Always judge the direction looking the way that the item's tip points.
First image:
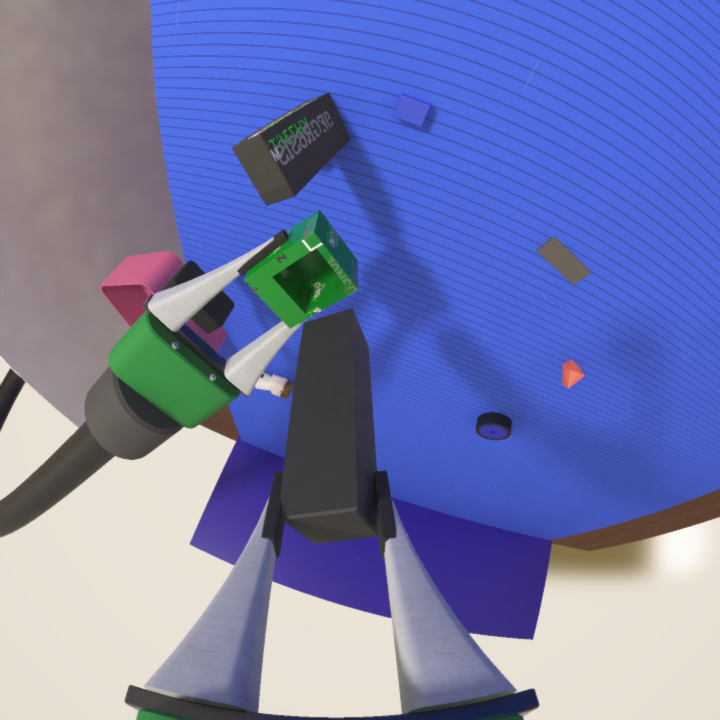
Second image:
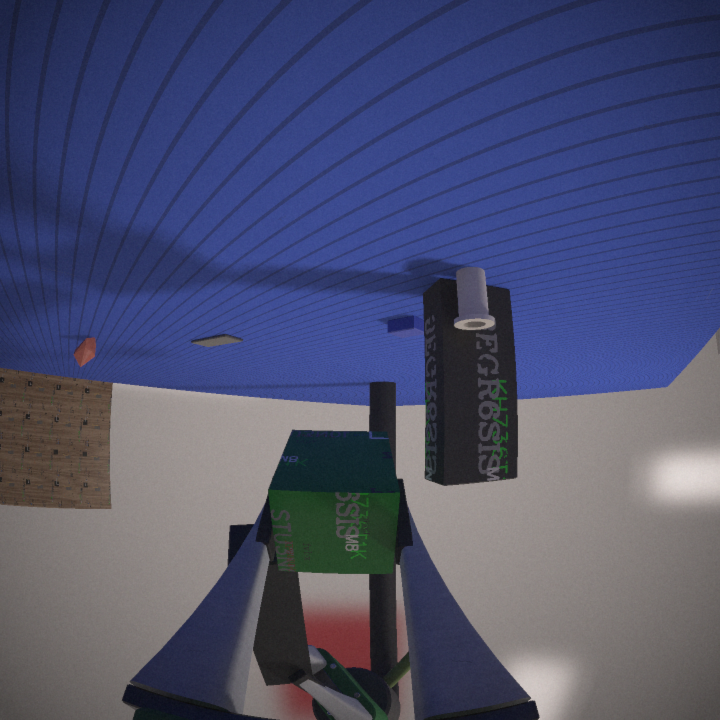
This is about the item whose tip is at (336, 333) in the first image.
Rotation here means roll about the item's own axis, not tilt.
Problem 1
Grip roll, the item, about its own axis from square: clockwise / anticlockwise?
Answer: Anticlockwise
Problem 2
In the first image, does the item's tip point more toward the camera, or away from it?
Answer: Away
